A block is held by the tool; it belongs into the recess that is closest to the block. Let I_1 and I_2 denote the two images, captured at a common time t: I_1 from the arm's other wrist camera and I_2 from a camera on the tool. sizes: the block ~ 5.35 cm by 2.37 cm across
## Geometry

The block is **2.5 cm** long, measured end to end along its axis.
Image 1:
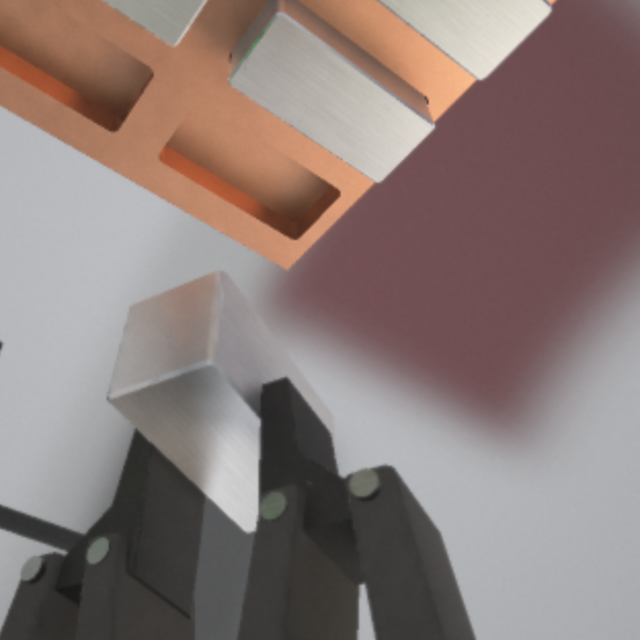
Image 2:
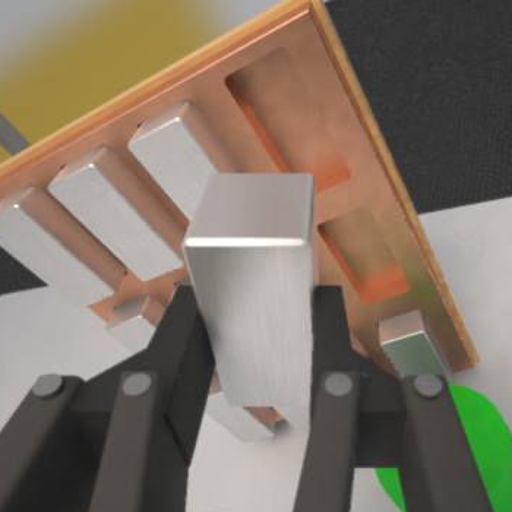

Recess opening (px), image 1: (250, 175)
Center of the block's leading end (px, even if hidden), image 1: (238, 364)
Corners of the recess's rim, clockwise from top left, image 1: (198, 98), (344, 192), (295, 242), (155, 158)
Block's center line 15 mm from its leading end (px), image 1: (234, 418)
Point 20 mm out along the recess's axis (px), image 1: (248, 213)
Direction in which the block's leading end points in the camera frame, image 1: [0.04, -0.64, 0.77]
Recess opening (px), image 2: (292, 132)
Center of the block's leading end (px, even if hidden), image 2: (272, 265)
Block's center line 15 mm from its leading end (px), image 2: (265, 307)
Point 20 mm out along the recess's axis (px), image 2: (288, 158)
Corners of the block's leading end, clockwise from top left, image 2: (209, 174), (312, 174), (318, 333), (242, 333)
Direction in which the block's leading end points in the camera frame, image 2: [0.00, -0.69, 0.72]
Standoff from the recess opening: 77.7 mm
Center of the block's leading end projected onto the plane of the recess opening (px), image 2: (292, 130)
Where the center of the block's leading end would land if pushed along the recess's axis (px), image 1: (251, 177)
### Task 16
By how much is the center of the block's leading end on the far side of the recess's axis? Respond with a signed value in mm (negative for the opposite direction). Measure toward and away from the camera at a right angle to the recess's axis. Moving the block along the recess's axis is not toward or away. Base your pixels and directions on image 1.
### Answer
0.6
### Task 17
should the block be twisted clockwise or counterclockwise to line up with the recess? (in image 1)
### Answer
counterclockwise
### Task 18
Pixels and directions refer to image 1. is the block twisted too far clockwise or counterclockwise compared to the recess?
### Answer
clockwise
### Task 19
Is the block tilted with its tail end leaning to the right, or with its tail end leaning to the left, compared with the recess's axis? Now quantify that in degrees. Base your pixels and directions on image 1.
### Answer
0.0°
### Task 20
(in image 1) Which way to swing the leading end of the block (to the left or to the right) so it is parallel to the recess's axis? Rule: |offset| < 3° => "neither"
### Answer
neither
